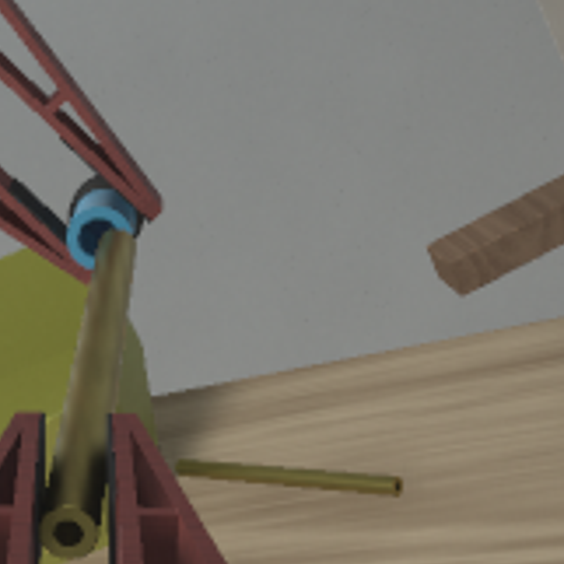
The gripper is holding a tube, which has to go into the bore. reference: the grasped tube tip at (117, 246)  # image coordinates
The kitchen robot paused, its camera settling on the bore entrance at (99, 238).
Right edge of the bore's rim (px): (119, 239)
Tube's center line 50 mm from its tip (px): (98, 356)
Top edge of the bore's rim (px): (99, 219)
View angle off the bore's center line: 13.3°
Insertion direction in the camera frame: [0.09, -0.17, 0.98]
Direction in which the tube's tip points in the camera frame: [0.10, -0.28, 0.95]
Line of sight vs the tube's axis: 19.9°

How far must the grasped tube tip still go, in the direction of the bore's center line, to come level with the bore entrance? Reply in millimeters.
Can't tell exactly from nearly end-on: probably 0 to 8 mm. A look from the side would help.
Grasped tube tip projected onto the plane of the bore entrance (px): (118, 243)
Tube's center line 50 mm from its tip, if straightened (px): (100, 321)

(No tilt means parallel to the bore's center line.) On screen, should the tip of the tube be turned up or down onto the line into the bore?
down

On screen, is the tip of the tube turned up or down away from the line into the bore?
up

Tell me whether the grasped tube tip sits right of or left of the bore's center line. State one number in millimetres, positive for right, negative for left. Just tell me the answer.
3.6

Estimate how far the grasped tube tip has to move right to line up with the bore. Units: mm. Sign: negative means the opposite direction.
-3.6
